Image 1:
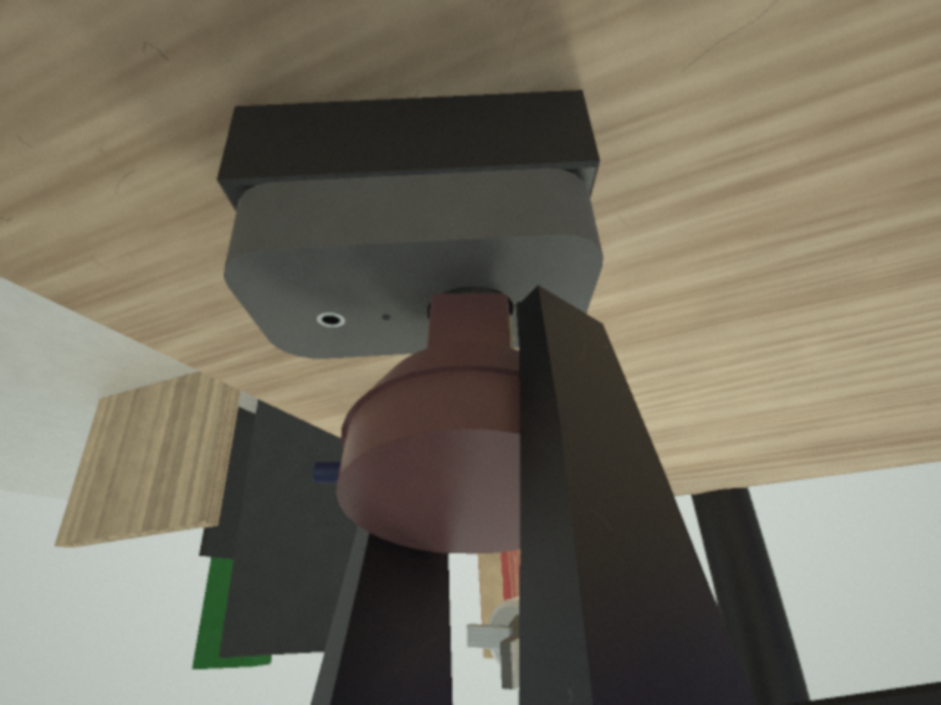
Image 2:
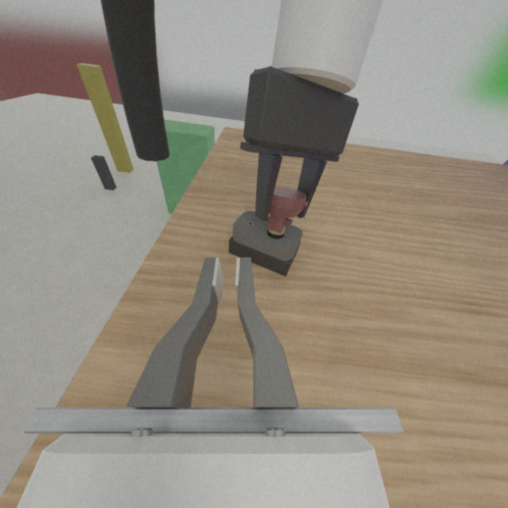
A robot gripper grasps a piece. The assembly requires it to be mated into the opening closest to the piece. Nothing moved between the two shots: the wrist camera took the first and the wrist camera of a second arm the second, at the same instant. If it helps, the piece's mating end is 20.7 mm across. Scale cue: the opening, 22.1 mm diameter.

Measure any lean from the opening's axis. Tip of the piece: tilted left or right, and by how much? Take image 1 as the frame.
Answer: Right by 3.1°
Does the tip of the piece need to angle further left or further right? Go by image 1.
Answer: Further left
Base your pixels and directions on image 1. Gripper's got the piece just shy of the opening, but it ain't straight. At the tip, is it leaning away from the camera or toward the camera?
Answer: Away
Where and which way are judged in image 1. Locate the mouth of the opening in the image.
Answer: [470, 312]
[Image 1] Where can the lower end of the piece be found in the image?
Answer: [471, 320]
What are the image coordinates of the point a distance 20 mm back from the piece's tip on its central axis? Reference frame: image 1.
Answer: [470, 381]
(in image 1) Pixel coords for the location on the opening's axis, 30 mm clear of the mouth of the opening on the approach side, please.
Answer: [477, 423]
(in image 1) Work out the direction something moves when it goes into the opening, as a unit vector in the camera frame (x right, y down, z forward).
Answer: [-0.06, -0.88, 0.46]
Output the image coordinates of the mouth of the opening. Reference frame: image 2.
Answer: [275, 233]
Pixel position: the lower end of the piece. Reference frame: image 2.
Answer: [276, 231]
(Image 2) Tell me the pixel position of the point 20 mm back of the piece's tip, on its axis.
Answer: [279, 216]
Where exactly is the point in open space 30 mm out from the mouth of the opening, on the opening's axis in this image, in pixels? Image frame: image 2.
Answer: [280, 213]
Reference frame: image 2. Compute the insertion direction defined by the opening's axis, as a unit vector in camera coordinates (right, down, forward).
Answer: [-0.10, 0.69, 0.72]
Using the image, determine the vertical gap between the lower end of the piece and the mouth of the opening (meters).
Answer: 0.003
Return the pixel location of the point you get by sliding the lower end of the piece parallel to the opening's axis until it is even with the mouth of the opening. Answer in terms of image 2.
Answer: [275, 233]
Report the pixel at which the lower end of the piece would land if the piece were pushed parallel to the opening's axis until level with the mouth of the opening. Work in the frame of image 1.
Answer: [470, 312]
